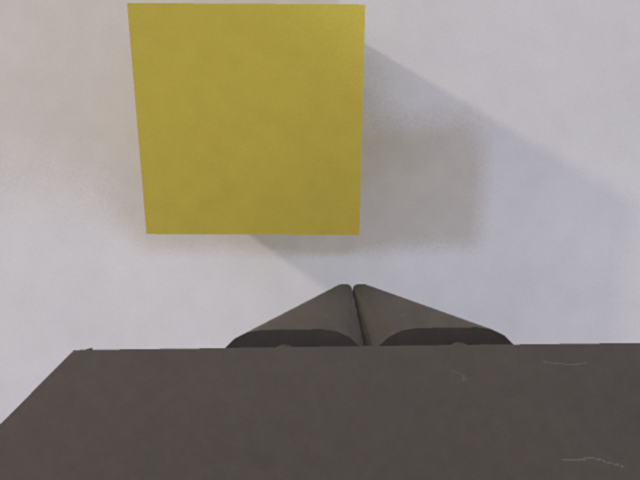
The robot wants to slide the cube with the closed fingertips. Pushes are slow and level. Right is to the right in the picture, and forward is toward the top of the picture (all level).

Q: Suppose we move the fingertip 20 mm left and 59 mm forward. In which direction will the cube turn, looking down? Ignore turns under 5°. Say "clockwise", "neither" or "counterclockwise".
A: counterclockwise
